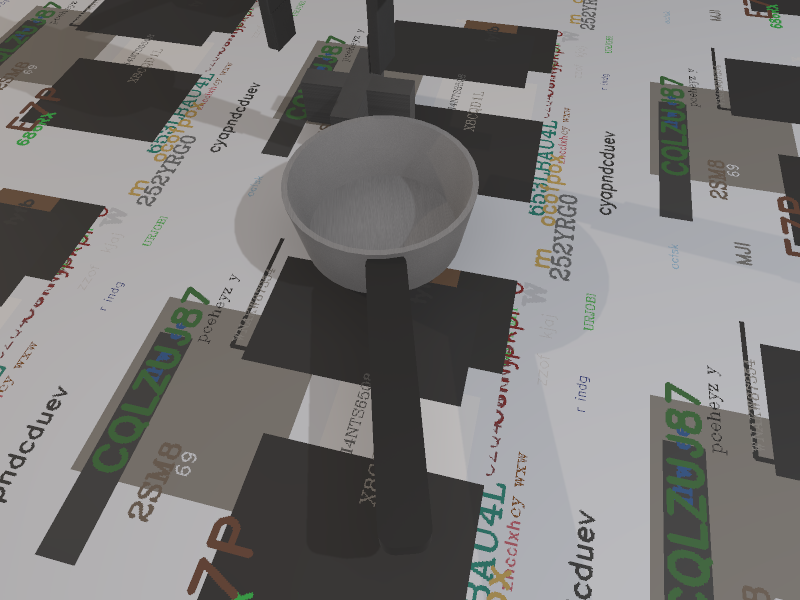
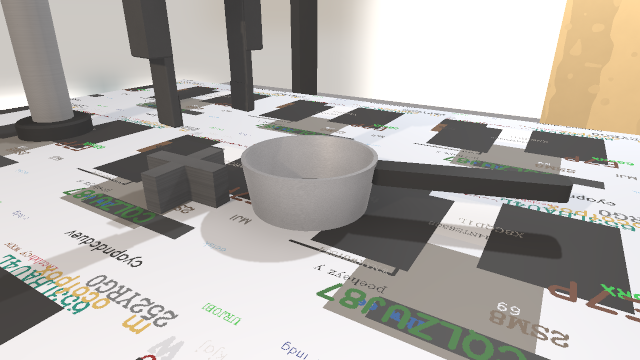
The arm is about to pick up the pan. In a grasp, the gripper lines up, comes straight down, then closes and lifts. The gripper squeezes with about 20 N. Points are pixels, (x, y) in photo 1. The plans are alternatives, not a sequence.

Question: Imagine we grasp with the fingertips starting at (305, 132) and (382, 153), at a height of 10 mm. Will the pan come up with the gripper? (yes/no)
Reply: no

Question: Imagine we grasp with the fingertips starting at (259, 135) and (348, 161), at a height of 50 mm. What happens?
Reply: The fingers miss it, and close on air.

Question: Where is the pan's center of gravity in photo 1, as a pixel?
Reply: (383, 227)
